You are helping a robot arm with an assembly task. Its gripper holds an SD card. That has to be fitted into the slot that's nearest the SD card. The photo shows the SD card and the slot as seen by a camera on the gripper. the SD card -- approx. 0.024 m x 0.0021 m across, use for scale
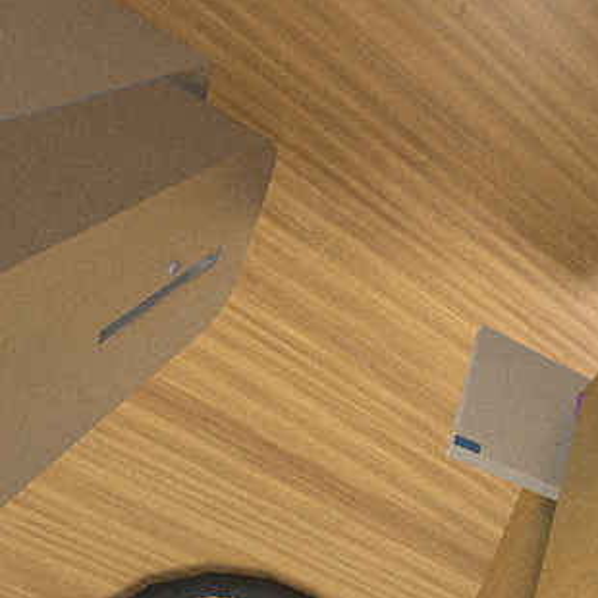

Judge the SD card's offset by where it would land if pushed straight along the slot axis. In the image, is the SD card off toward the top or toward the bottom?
Top
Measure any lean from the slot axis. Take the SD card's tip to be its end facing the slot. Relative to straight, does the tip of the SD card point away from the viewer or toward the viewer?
toward
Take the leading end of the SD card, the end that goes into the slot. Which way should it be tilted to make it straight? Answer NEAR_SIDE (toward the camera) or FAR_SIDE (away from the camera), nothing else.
FAR_SIDE
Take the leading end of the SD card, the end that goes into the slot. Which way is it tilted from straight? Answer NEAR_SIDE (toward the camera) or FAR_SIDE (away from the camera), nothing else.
NEAR_SIDE
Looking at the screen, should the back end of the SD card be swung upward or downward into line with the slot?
downward
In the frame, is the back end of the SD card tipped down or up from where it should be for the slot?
up
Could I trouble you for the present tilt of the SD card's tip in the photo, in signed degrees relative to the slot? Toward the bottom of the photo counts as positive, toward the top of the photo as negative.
+2°
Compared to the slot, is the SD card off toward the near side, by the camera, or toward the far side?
Toward the near side, 21.0 mm.
